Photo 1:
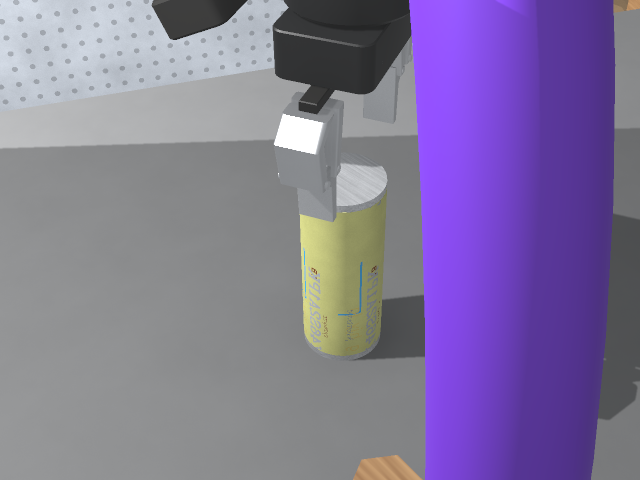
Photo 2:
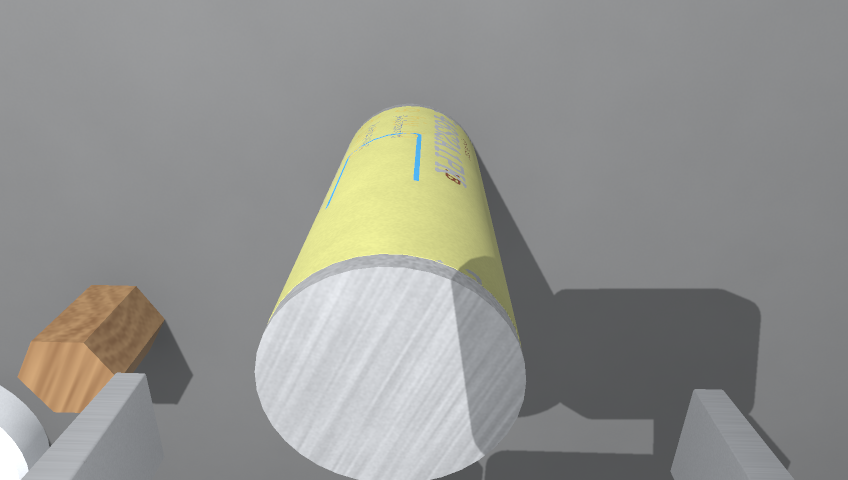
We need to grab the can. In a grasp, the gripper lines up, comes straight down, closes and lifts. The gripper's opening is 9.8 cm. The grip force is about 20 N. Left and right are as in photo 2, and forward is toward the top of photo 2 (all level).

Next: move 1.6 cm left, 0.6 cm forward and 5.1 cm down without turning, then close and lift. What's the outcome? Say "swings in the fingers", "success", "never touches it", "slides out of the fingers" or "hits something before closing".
success
